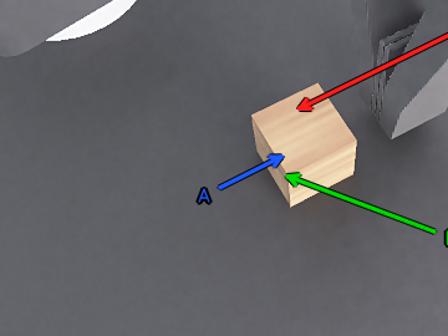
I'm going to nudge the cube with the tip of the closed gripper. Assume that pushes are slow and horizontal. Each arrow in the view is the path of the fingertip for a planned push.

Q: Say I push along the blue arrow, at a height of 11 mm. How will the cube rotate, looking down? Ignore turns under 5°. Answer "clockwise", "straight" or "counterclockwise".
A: straight
